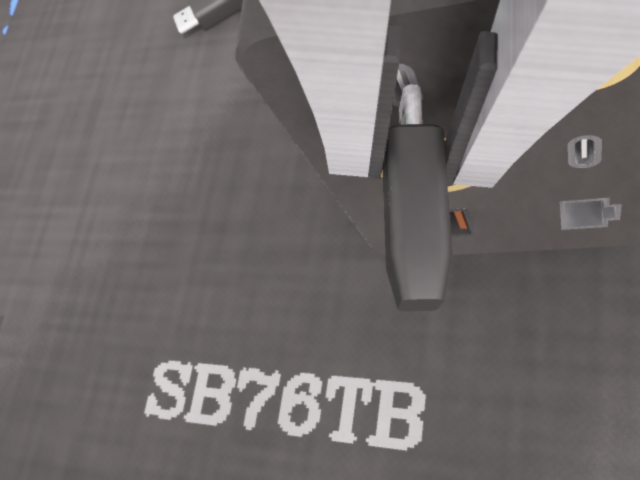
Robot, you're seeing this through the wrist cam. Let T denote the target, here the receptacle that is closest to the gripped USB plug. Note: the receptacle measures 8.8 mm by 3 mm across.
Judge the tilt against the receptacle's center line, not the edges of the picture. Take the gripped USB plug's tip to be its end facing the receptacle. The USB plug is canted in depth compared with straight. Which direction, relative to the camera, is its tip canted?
Toward the camera

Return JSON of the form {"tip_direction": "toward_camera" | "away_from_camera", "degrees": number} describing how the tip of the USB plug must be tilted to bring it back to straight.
{"tip_direction": "away_from_camera", "degrees": 5}

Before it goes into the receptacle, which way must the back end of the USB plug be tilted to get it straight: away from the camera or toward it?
The back end must be tilted 5° toward the camera.

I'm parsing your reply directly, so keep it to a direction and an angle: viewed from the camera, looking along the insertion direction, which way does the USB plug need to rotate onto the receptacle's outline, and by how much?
counterclockwise 19°

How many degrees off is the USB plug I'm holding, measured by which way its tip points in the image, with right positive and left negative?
-4°

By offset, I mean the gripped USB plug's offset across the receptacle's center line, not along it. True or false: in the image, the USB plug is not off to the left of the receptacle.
True
